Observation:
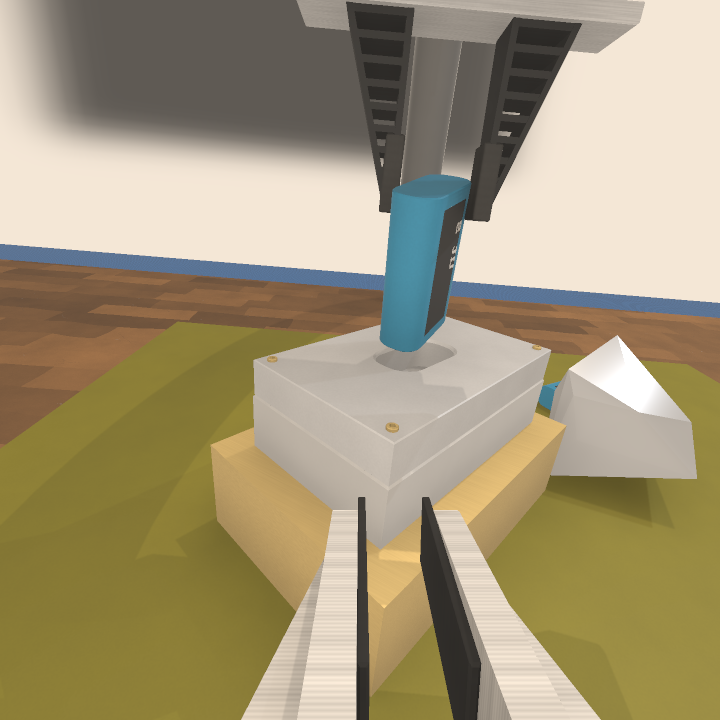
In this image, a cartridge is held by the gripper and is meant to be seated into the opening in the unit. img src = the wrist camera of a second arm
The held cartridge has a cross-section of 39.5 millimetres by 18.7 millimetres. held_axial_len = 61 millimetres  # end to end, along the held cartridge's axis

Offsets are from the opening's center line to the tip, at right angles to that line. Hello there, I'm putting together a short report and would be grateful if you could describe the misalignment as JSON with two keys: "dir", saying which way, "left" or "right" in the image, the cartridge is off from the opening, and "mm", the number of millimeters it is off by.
{"dir": "left", "mm": 3.0}
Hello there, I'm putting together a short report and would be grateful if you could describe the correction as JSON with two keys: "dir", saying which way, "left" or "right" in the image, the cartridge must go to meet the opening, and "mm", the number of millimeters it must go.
{"dir": "right", "mm": 3.0}
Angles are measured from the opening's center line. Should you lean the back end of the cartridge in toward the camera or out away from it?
away
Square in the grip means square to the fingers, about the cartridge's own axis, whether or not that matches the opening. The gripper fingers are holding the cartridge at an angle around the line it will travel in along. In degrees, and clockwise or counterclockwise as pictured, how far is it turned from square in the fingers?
29 degrees, clockwise
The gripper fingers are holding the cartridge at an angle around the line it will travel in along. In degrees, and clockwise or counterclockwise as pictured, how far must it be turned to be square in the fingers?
29 degrees, counterclockwise
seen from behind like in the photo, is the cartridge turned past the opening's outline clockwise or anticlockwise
anticlockwise
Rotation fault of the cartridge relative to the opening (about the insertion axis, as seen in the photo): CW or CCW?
CCW
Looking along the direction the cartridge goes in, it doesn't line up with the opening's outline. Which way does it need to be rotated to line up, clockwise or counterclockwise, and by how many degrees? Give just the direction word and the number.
clockwise 13
